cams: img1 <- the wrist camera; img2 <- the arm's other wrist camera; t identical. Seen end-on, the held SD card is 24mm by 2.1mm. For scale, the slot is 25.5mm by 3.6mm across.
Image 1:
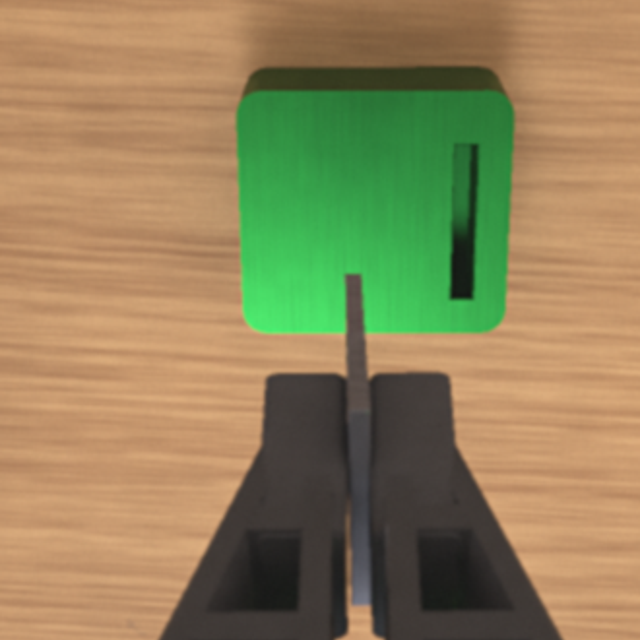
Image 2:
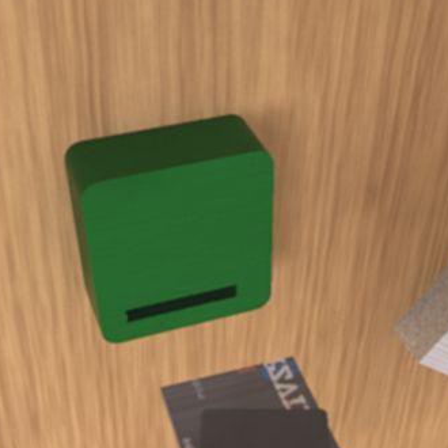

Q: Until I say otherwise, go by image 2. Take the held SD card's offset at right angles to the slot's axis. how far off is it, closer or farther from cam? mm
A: closer, 17.4 mm

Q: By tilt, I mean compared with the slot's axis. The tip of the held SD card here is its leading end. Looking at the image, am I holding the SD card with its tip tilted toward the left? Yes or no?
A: No

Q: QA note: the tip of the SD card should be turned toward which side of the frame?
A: Left

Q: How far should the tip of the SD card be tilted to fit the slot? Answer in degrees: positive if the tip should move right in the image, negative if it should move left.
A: -3°
